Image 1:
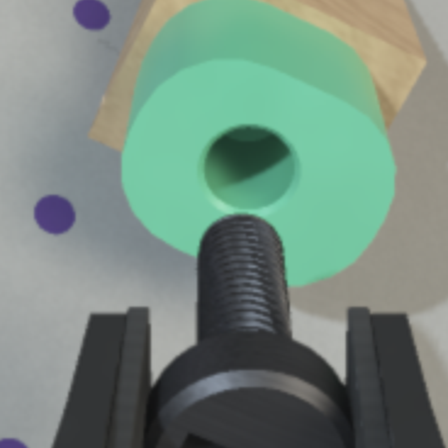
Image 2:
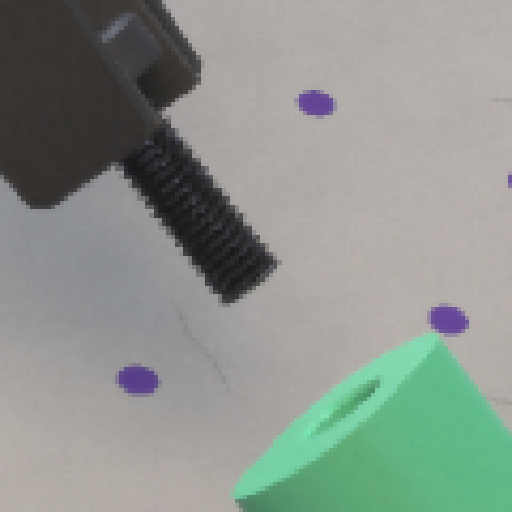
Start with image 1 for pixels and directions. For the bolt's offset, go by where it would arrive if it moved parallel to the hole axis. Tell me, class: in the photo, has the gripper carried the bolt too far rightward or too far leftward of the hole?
It has carried it too far leftward.
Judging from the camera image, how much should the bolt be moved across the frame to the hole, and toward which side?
1.0 mm toward the right
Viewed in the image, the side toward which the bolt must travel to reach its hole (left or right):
Right
